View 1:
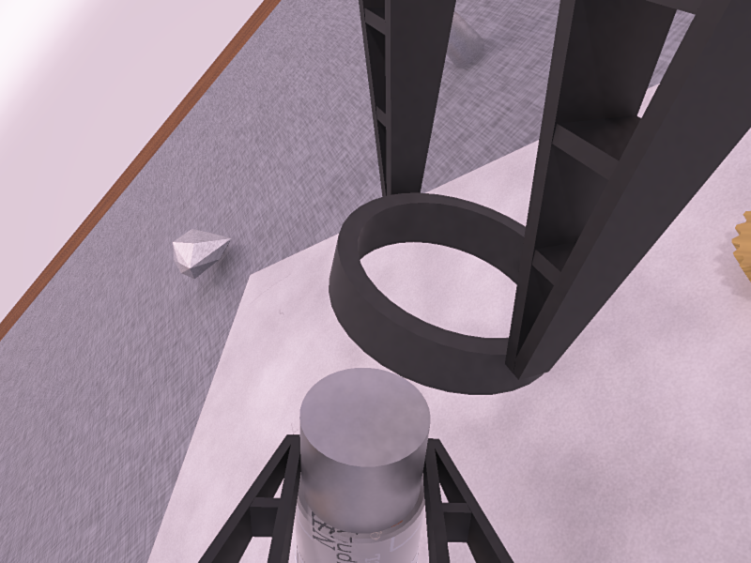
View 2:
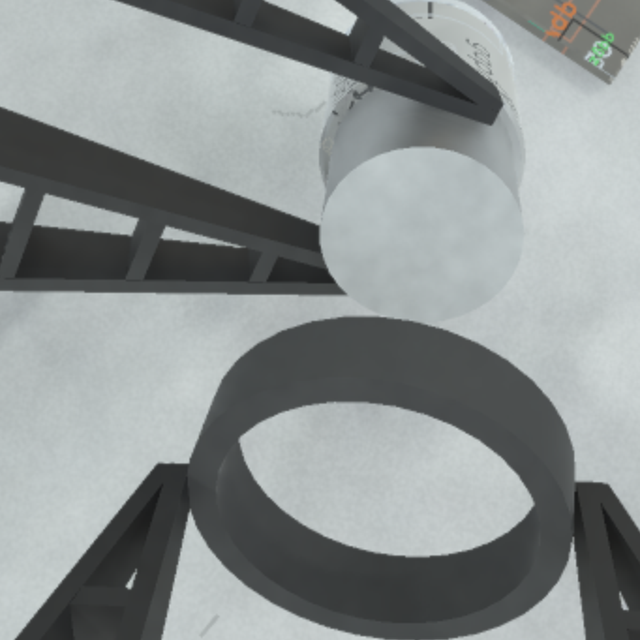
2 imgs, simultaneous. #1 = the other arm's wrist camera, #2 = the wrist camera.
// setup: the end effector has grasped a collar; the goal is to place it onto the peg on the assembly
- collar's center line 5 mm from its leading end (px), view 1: (453, 280)
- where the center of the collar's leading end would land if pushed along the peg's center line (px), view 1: (428, 407)
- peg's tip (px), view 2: (421, 238)
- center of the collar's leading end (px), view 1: (444, 303)
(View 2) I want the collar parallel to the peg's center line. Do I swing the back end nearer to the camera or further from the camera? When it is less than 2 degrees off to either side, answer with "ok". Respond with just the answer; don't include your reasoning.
nearer
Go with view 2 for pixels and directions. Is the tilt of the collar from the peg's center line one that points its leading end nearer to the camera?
yes
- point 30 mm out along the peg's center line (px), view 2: (421, 396)
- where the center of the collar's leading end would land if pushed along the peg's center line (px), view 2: (394, 318)
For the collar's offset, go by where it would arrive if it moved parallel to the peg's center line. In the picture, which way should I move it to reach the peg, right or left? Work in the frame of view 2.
right
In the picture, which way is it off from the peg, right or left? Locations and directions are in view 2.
left
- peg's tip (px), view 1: (365, 412)
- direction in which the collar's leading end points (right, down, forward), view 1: [-0.21, 0.75, 0.63]
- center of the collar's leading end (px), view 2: (389, 454)
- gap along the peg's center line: 25 mm
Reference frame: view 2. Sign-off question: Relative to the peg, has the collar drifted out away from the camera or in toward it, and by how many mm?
Out away from the camera, 12 mm
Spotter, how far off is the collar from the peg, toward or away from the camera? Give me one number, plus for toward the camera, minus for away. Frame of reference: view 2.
-12 mm
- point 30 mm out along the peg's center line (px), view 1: (373, 282)
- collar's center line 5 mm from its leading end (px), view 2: (381, 491)
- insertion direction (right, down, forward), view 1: [-0.05, 0.81, 0.58]
